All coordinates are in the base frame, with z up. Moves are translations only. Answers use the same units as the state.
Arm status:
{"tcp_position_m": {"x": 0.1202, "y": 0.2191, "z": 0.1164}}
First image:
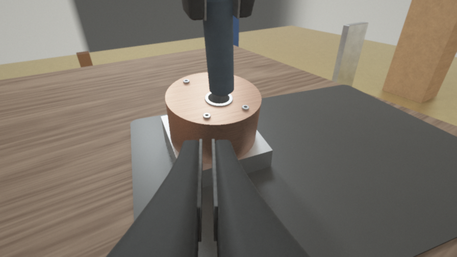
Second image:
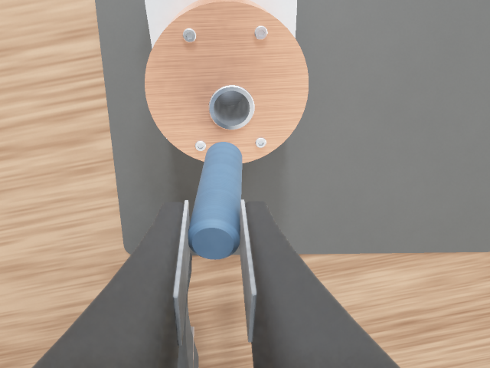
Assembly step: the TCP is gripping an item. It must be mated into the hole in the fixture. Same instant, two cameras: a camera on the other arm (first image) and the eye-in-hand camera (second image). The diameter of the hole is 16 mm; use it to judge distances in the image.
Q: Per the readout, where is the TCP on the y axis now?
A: 0.2191 m
